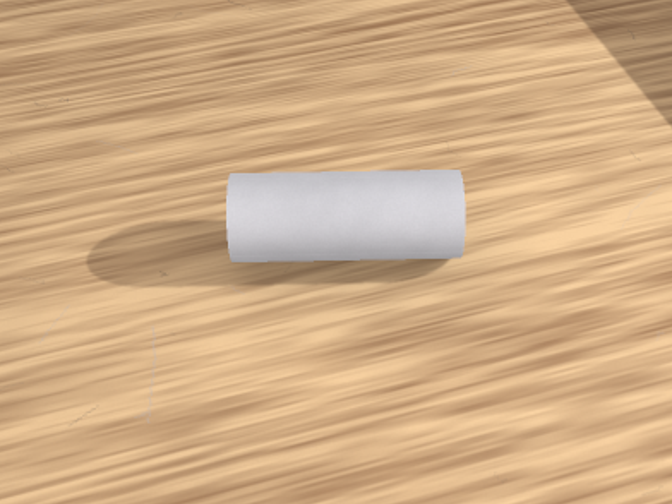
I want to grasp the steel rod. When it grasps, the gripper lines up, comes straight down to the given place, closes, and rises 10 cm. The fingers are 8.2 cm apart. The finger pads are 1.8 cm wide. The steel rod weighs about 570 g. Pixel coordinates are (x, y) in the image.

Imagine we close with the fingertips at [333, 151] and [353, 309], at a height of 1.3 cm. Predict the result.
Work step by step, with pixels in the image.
Way in: clear.
The fingers overlap it by 2.1 cm from their tips.
Width at the pads: 3.4 cm
Once gripped, the pads press on it about 5° from head-on.
Weight: about 570 g
Center of mass: [345, 215], 0.1 cm horizontally from the middle of where it's gripped
The pads can hold that.
Answer: It's held firmly, and lifts cleanly.
